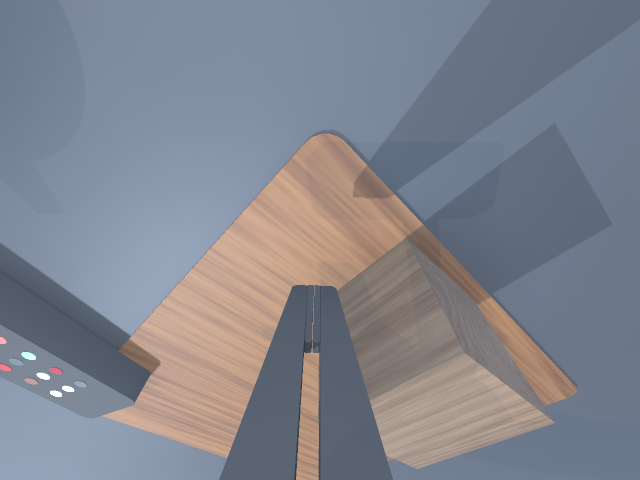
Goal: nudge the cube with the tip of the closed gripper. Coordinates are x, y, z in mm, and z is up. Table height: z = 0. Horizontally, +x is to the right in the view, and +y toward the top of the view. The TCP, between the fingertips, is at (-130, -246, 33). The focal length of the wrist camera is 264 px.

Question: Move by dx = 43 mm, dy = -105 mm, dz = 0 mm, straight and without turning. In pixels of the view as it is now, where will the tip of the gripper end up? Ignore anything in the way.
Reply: (388, 421)

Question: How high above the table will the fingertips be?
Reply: 33 mm

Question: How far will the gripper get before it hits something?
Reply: About 21 mm
